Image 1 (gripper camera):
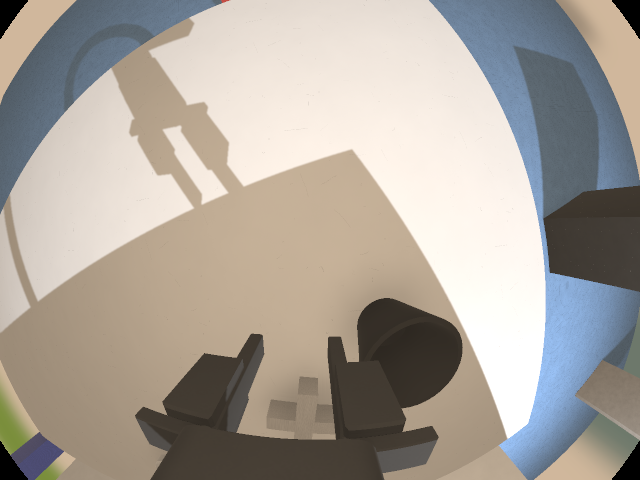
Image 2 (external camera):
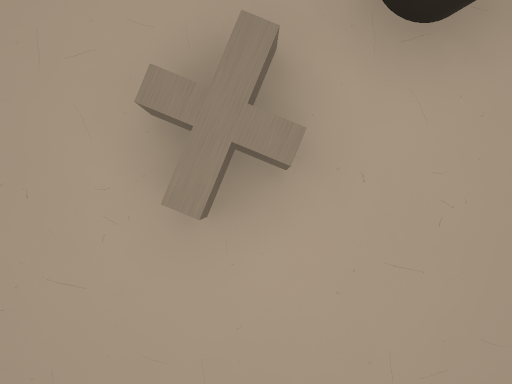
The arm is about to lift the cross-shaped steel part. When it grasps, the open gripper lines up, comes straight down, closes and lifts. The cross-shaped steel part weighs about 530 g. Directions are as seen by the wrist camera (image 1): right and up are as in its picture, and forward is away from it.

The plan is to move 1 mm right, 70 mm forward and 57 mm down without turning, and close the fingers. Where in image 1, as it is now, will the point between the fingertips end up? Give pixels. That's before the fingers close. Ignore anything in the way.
(306, 368)

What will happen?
The fingers miss it, and close on air.
